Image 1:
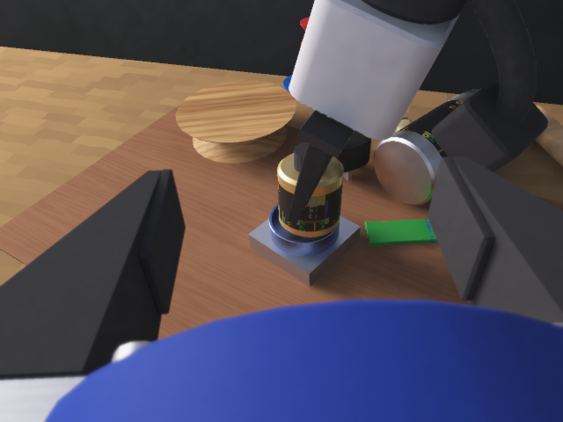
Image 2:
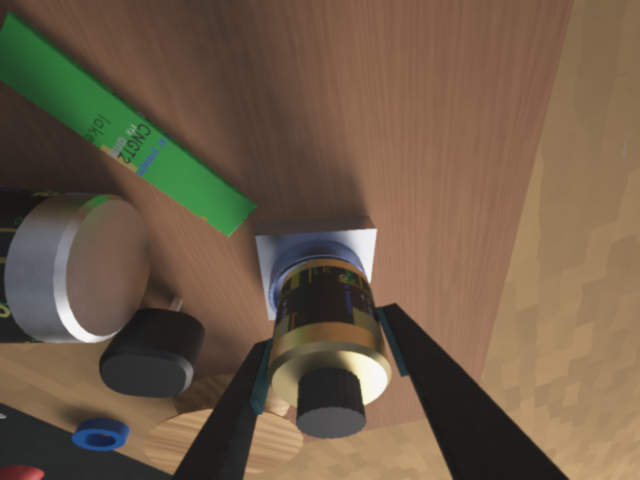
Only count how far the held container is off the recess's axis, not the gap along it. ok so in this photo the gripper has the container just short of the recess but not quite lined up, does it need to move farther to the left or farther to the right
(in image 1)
farther to the left

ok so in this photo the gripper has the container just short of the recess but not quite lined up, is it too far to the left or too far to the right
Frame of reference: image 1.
too far to the right

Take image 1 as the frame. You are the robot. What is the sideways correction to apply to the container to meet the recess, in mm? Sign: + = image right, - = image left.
-3.8 mm

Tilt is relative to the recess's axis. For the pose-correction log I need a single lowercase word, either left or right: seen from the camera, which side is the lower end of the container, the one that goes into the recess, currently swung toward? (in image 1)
left

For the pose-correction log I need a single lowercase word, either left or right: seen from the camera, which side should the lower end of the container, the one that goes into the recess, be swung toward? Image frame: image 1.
right

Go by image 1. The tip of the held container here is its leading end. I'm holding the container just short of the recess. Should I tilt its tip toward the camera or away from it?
Away from the camera.

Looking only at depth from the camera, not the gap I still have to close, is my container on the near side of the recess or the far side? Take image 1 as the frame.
It's on the near side.

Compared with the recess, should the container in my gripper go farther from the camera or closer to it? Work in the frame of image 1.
It should go farther from the camera.

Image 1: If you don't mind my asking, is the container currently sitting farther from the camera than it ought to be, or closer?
closer
